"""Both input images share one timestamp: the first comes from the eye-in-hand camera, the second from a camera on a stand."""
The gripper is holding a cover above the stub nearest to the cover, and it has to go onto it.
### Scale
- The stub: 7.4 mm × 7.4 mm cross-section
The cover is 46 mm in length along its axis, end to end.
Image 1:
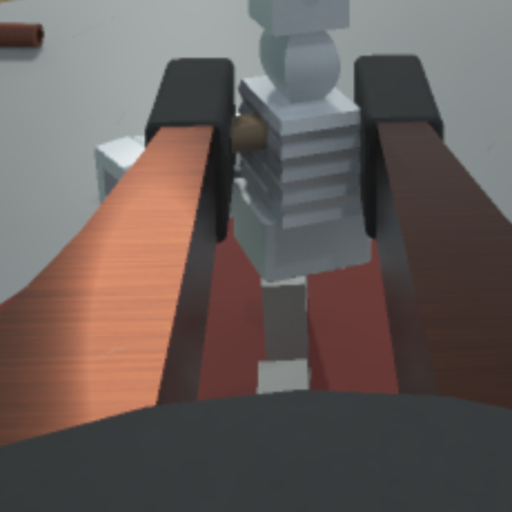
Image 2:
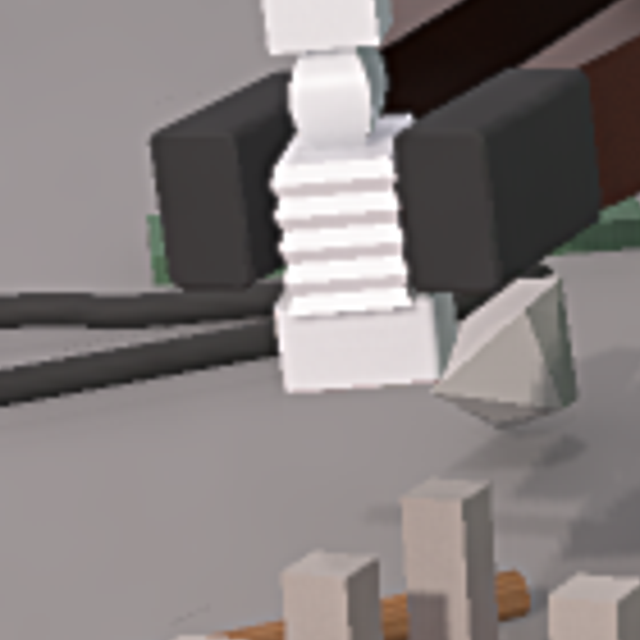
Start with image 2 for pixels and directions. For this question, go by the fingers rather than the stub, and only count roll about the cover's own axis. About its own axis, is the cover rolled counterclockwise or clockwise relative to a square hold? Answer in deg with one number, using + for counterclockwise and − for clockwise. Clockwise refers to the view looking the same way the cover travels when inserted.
19

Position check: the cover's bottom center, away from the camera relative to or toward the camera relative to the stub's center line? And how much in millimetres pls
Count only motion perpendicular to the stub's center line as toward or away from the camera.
6.1 mm toward

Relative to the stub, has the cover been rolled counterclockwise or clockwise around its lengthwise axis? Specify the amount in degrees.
19° counterclockwise

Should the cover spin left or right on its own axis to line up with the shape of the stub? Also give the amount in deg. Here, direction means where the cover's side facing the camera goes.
19° left

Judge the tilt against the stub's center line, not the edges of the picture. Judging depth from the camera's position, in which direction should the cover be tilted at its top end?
Away from the camera's position

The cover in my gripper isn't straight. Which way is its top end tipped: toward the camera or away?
Toward the camera.
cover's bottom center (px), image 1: (300, 248)
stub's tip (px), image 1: (282, 376)
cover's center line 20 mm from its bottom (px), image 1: (299, 124)
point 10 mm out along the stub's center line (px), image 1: (279, 317)
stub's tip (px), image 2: (445, 489)
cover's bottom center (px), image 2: (372, 365)
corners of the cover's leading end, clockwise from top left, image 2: (306, 348), (459, 336), (442, 383), (283, 395)
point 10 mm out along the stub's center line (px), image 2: (440, 401)
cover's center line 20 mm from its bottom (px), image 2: (350, 184)
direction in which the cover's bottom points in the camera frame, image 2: [0.11, 0.96, 0.27]
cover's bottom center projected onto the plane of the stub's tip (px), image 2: (382, 509)
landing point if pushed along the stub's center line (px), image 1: (305, 339)

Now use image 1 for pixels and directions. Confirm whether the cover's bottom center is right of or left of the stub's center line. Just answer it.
right

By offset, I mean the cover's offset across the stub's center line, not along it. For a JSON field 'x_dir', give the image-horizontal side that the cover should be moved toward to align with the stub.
left
